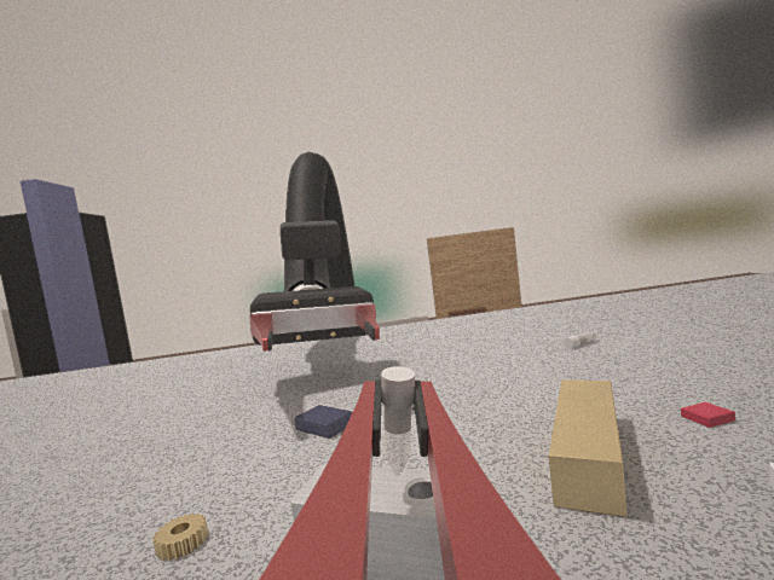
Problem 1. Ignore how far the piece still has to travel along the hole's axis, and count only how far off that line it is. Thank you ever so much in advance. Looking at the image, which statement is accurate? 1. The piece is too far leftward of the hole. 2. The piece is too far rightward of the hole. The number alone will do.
1

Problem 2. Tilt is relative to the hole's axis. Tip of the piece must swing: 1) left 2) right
2

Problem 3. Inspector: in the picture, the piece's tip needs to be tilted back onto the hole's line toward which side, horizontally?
Right

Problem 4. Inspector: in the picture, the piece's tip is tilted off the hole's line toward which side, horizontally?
Left

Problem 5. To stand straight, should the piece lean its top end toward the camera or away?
away

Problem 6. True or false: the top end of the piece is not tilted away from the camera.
True

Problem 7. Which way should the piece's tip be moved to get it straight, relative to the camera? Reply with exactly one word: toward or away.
toward
